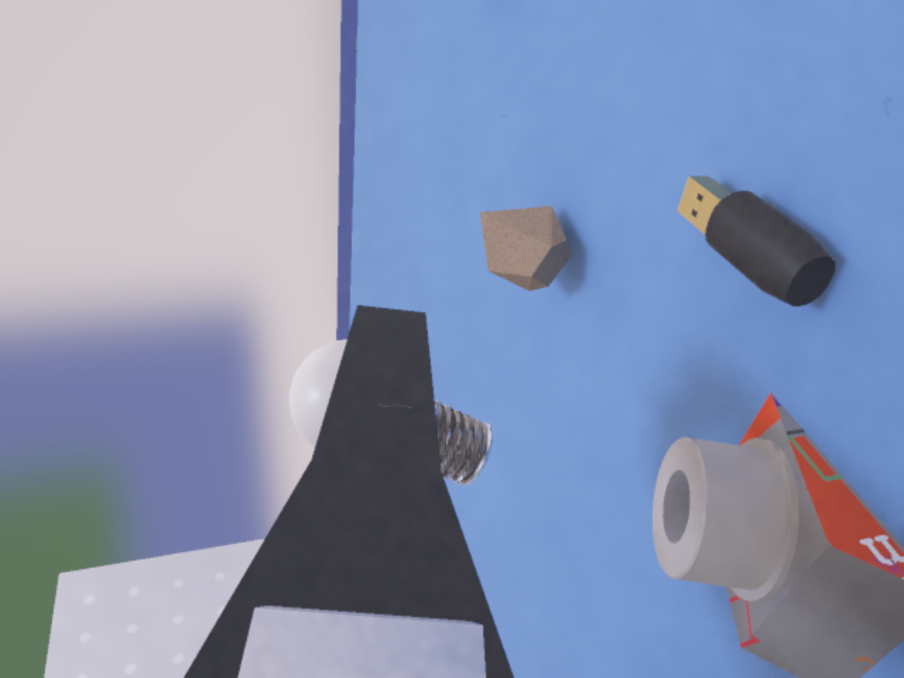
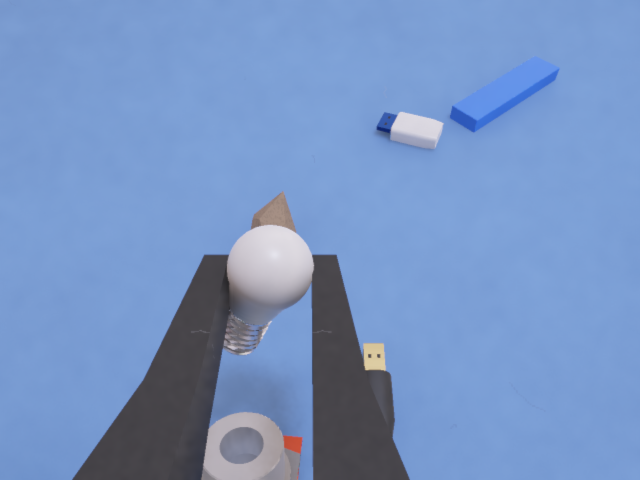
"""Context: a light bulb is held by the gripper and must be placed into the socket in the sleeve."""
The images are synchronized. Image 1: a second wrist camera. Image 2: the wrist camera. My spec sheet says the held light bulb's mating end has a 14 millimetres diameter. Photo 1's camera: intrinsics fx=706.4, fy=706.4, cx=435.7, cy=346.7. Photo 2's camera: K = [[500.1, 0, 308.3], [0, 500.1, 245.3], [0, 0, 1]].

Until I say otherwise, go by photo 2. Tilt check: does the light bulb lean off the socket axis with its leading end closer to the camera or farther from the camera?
farther
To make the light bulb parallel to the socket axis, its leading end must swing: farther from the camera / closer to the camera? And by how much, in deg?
9° closer
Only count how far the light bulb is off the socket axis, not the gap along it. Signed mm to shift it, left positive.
1.5 mm
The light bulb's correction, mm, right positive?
-1.5 mm
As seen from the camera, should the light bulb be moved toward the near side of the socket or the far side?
near
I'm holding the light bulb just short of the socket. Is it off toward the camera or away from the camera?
It's off away from the camera.
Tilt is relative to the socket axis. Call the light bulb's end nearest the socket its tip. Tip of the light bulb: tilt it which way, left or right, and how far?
22° to the right
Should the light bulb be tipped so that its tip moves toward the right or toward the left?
Its tip should move toward the right.
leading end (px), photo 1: (475, 454)
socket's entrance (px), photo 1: (675, 506)
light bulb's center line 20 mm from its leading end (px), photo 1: (390, 416)
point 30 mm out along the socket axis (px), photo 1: (527, 483)
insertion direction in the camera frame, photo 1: [0.99, 0.15, 0.01]
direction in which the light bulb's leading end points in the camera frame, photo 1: [0.86, 0.42, 0.30]
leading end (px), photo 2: (235, 338)
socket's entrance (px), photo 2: (241, 444)
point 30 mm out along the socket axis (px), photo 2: (234, 378)
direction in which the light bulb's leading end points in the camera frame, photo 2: [-0.40, 0.75, 0.53]
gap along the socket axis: 40.8 mm
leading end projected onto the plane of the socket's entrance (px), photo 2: (244, 430)
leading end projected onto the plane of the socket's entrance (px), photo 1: (670, 484)
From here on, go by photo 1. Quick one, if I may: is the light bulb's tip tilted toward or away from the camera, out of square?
Away
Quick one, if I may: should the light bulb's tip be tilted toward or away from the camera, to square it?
Toward
